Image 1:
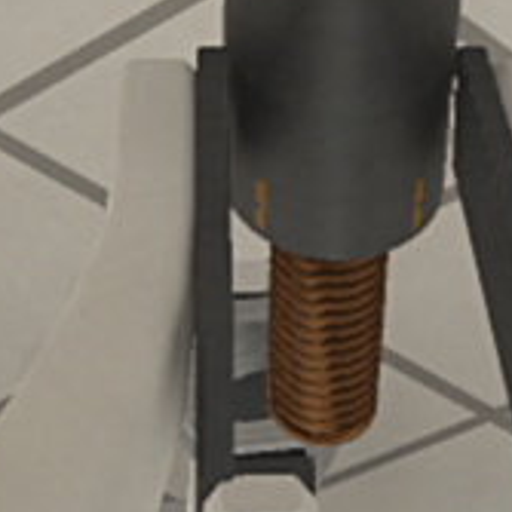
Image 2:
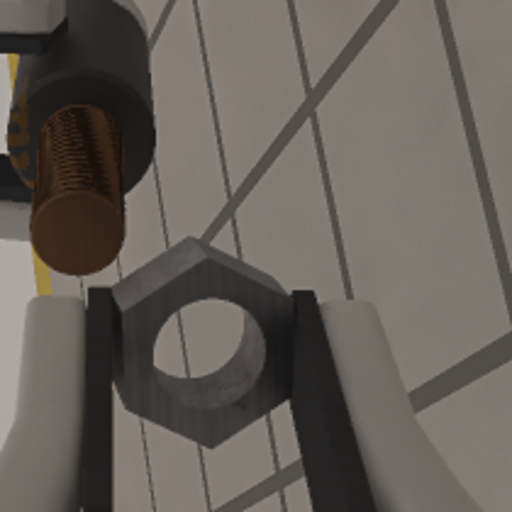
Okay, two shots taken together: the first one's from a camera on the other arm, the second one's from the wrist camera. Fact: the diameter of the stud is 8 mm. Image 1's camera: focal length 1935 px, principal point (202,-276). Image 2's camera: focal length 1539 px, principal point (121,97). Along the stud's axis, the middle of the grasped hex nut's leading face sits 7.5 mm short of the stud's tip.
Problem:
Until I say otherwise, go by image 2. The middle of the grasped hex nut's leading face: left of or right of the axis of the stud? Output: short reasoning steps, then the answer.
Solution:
Leading end at (191,326), stud at (77,234)
Gap along the axis ≈ 7.5 mm
Pushed straight on, it lands at (186,283)
Its miss has a component of 107.1 px right
Scale that way ≈ 12.2 px/mm
Offset = 107.1 / 12.2 = 8.8 mm
Answer: Right
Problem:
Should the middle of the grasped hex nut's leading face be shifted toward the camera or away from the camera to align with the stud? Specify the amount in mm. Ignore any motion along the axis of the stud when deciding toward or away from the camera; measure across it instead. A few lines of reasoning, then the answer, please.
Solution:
Image 2: leading end at (191,326), stud at (77,234)
Image 1: leading end at (251,371), stud at (321,402)
Let g be the gap along the axis, d the offset away from image 2's camera, and s the offset to the right in image 2
s ≈ 8.8 mm
In image 2 it looks 6.8 mm out along the axis: 0.42 g + 0.91 d - 0.08 s = 6.8
In image 1 it looks -1.9 mm out along the axis: 0.63 g + 0.06 d - 0.78 s = -1.9
Solving: g = 7.4 mm, d = 4.8 mm
Answer: Toward, 4.8 mm
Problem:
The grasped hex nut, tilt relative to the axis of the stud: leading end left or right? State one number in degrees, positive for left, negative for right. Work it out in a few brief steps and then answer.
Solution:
Leading end at (191,326)
10 mm back along its center line: (218,368)
If it were straight, that would be at (198,392)
The difference has a component of 20.8 px right
At about 13.96 px/mm, that's 20.8 / 13.96 = 1.5 mm
Its rear end leans asin(1.5 / 10) = 9° that way, so its leading end points left
Answer: 9
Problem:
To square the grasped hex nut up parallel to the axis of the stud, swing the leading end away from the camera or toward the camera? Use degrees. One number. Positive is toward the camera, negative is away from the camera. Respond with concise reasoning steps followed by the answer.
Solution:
Leading end at (191,326)
10 mm back along its center line: (218,368)
If it were straight, that would be at (198,392)
The difference has a component of 21.5 px toward the camera
At about 12.29 px/mm, that's 21.5 / 12.29 = 1.7 mm
Its rear end leans asin(1.7 / 10) = 10° that way, so its leading end points away from the camera
Answer: 10
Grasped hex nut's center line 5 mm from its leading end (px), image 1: (261,405)
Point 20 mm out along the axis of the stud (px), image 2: (72,355)
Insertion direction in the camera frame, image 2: [-0.01, -0.33, 0.94]
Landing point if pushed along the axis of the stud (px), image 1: (252,303)
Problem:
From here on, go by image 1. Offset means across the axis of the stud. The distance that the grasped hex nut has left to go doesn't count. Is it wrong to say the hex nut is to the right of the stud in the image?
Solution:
Yes
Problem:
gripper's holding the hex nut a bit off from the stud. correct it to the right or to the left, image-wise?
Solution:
to the right
